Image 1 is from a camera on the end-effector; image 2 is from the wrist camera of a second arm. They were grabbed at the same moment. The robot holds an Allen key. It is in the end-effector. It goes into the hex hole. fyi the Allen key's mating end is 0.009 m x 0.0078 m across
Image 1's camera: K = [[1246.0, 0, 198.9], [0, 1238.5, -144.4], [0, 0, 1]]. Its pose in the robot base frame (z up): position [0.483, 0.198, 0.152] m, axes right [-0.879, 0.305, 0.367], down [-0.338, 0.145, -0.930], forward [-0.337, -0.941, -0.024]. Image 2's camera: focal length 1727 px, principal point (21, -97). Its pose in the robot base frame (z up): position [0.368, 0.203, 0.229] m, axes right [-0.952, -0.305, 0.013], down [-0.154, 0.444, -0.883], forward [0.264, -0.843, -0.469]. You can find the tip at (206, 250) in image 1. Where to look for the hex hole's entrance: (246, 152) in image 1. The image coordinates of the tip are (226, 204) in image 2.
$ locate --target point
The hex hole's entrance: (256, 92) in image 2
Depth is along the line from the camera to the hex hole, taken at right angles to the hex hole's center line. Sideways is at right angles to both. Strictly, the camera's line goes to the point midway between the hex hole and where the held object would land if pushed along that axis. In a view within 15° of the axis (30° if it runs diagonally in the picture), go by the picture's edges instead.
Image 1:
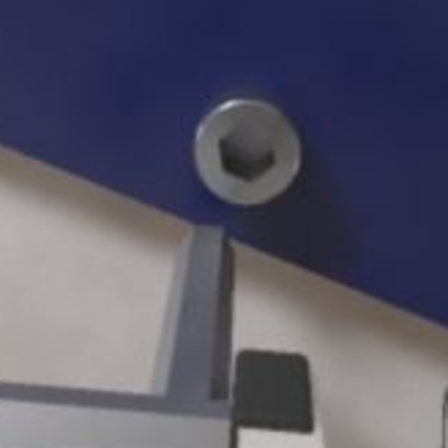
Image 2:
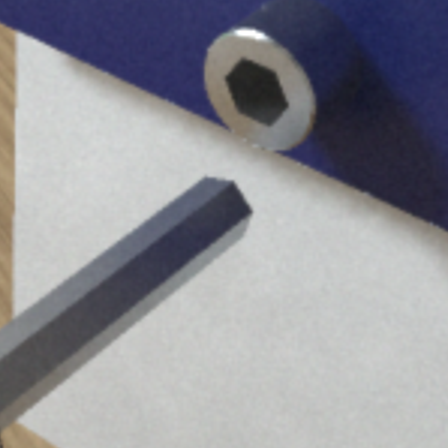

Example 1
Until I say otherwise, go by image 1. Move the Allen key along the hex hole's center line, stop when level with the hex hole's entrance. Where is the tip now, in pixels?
(207, 242)
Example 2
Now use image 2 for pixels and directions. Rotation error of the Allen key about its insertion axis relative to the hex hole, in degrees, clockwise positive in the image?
-18
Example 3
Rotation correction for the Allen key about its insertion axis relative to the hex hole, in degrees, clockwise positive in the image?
+18
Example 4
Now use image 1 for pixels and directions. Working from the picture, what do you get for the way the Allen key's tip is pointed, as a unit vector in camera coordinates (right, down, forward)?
[0.04, 0.03, 1.00]
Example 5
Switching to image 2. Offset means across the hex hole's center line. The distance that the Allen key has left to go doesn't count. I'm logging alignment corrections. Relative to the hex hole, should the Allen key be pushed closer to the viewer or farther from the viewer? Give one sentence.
It should be pushed closer to the viewer.
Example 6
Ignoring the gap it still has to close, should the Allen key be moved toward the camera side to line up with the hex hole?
Yes
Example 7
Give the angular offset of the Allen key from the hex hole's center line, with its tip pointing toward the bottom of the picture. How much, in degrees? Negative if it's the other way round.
1
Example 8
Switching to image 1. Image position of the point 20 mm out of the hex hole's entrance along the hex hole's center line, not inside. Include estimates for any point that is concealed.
(244, 187)
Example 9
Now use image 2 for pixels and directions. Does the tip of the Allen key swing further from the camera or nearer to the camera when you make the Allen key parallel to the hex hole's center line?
nearer
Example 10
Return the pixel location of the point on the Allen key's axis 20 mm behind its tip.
(133, 276)
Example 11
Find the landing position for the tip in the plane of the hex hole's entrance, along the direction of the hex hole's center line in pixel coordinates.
(244, 190)
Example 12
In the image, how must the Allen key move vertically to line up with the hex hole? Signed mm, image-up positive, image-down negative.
+8.7 mm
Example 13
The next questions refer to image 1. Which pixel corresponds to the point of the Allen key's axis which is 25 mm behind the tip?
(200, 302)
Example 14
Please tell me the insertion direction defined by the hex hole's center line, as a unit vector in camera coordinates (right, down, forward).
[0.05, 0.00, 1.00]
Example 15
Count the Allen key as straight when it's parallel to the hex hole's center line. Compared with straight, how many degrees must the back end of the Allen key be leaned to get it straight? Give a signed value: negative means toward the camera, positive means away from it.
+2°
